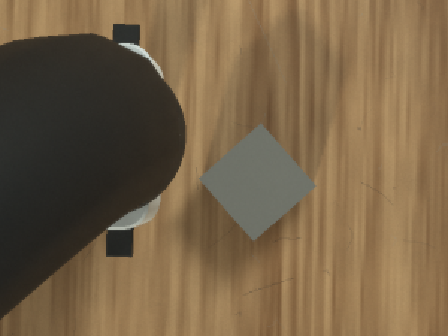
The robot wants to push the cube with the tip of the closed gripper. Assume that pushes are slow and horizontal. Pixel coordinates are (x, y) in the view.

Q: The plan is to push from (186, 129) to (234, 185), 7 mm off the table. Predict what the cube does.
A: It slides, and turns counterclockwise by about 30° (seen from above).
